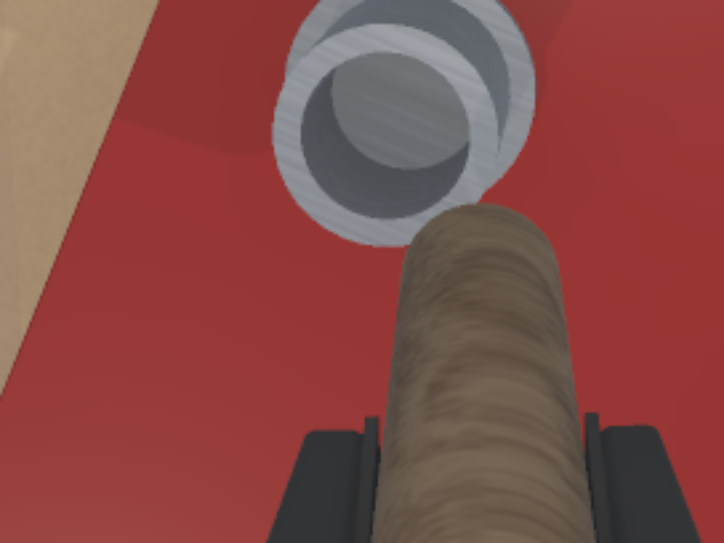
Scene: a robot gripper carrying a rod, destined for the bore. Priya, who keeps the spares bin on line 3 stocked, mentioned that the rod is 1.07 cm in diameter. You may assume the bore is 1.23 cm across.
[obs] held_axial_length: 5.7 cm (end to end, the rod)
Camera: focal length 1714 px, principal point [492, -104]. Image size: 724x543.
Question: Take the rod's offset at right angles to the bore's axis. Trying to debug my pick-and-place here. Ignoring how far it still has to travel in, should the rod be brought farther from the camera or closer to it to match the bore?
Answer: Closer
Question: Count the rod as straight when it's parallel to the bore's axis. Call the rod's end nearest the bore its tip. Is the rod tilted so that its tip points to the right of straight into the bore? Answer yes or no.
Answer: no
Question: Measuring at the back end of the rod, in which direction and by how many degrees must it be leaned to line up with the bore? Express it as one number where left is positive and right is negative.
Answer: +5°
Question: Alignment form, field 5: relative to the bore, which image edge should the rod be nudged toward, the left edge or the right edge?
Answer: Left edge
